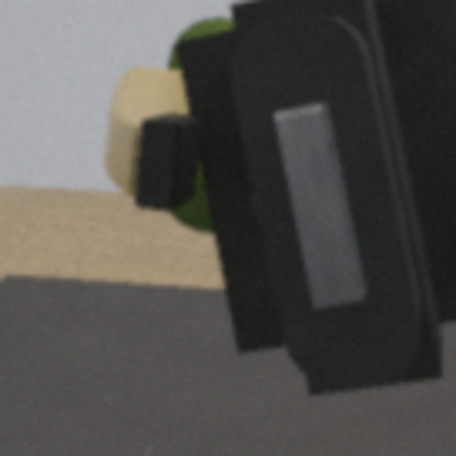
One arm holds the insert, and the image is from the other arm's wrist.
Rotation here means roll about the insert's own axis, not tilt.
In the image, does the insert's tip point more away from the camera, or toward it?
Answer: toward
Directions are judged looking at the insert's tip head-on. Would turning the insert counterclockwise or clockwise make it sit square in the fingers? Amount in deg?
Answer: 17 deg clockwise
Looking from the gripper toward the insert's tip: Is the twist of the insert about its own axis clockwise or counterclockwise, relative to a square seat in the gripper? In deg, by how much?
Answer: 17 deg clockwise
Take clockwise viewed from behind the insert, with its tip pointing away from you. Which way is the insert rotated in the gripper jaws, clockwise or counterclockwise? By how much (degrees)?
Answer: 17 deg clockwise
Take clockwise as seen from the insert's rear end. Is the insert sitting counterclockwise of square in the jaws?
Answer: no
